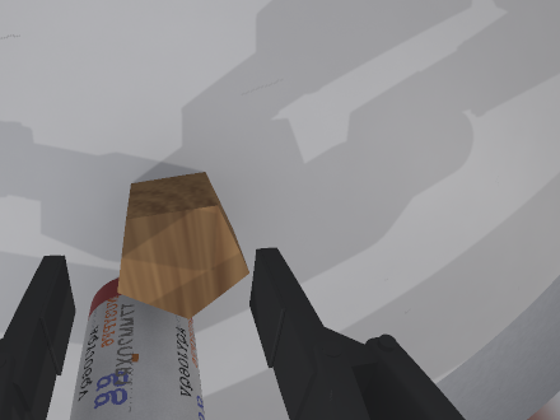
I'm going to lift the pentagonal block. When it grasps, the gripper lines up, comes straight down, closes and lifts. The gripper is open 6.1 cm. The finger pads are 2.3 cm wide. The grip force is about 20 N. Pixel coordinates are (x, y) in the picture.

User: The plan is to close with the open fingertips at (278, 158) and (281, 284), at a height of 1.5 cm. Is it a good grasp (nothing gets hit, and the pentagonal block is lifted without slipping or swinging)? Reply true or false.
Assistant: false
